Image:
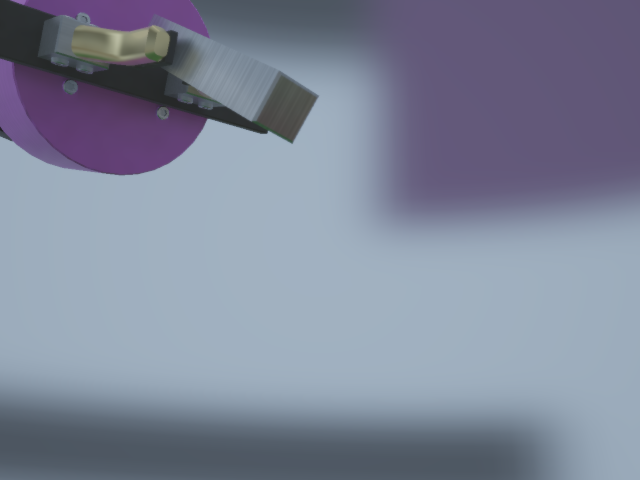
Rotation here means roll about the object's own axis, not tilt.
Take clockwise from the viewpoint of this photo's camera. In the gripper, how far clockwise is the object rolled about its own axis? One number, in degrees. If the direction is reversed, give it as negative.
+11
